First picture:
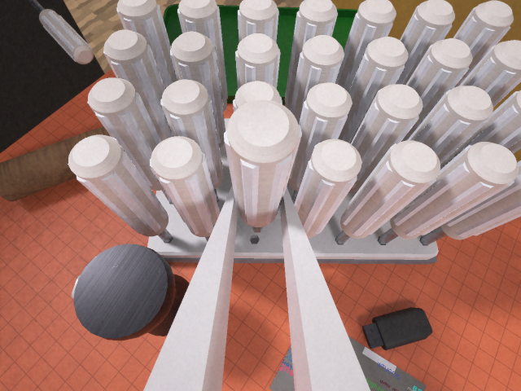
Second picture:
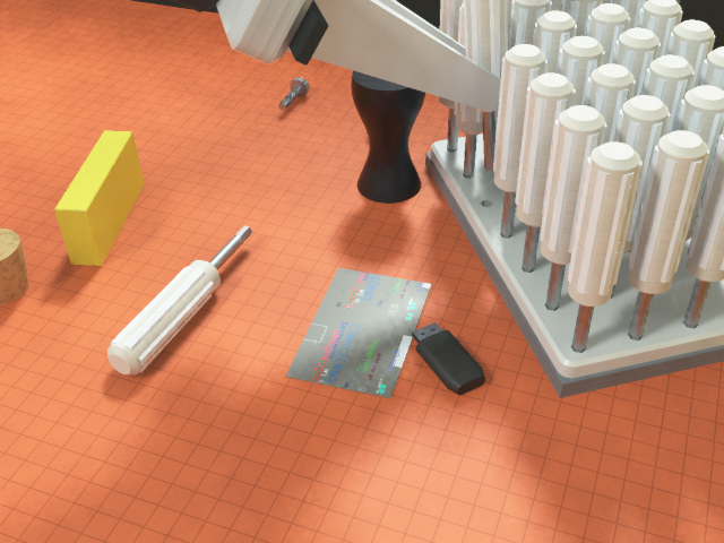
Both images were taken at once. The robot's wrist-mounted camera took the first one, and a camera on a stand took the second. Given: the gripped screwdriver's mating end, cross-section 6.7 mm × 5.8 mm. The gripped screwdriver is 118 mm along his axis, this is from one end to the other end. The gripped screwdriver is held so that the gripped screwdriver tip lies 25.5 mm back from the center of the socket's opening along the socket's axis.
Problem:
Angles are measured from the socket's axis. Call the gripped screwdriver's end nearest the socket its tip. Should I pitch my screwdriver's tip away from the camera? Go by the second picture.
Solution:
No.

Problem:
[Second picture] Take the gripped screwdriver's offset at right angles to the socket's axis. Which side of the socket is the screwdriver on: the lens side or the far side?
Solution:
the lens side

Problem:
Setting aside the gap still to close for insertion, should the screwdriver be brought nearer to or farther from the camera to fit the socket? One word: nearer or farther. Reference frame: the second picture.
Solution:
farther

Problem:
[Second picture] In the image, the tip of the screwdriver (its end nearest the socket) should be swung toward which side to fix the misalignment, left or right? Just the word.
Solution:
left

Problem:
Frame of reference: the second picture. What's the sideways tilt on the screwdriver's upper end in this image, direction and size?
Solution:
Left, 5°

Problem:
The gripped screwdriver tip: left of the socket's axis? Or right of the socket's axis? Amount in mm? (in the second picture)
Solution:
right, 0.3 mm

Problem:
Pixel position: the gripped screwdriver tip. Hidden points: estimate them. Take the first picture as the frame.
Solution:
(257, 228)

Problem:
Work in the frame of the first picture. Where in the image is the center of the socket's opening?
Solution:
(254, 239)

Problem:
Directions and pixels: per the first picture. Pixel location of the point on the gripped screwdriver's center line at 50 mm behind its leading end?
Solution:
(258, 204)

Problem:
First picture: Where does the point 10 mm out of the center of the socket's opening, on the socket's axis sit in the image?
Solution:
(254, 235)

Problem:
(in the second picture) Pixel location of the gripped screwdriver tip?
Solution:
(490, 168)

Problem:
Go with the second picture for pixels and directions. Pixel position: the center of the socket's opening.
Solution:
(486, 203)

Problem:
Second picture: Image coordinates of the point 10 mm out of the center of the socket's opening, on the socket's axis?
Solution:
(487, 189)

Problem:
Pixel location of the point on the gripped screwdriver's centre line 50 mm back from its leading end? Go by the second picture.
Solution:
(487, 89)

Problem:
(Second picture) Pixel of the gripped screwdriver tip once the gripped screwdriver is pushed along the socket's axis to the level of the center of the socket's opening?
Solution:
(487, 205)

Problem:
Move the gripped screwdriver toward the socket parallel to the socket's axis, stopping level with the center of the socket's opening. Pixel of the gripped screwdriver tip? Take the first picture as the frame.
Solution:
(256, 239)
